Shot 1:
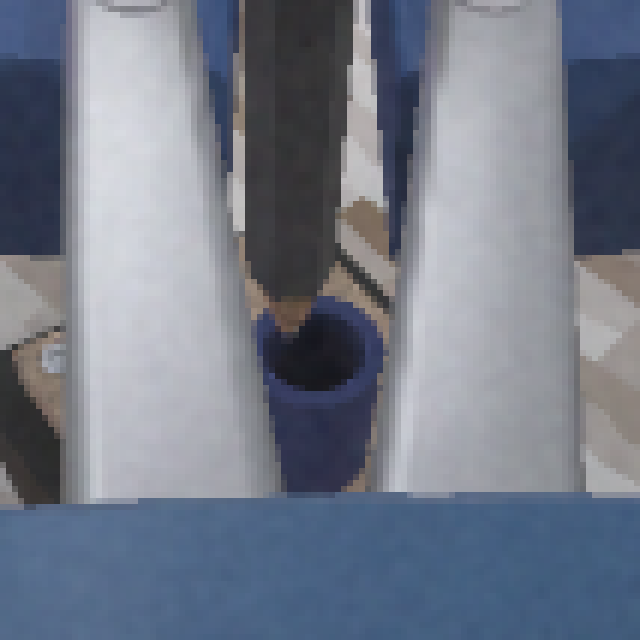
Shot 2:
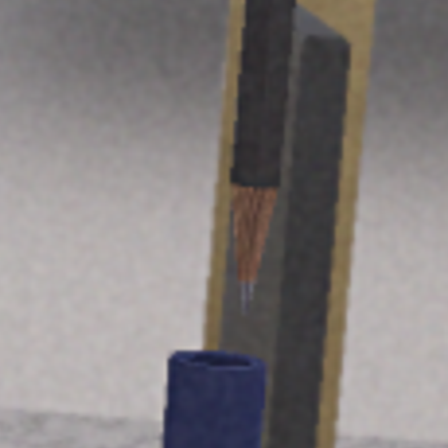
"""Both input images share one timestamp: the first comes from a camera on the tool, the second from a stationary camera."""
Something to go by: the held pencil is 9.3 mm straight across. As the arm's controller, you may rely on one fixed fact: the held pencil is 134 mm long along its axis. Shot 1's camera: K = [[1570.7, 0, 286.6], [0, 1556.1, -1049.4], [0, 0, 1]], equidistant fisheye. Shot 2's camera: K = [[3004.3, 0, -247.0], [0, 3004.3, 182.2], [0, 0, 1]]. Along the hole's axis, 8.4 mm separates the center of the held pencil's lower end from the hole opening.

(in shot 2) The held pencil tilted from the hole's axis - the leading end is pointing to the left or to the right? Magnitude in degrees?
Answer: 0°
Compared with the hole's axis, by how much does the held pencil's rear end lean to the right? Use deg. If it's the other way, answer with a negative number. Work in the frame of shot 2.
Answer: 0
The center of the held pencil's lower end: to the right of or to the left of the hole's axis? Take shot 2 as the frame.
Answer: right
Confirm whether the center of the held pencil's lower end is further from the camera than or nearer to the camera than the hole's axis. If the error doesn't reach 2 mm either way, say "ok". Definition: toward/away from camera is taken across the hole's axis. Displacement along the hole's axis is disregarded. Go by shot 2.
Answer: ok
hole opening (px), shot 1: [314, 350]
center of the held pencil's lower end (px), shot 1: [288, 338]
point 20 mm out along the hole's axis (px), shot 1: [318, 291]
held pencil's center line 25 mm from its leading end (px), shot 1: [291, 258]
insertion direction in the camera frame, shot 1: [-0.01, 0.96, 0.29]
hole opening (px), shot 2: [218, 359]
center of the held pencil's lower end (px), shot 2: [243, 313]
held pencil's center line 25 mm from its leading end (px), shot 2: [255, 168]
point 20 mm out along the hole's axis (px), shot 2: [227, 244]
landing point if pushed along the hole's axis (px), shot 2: [239, 361]
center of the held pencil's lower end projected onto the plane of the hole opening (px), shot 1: [287, 361]
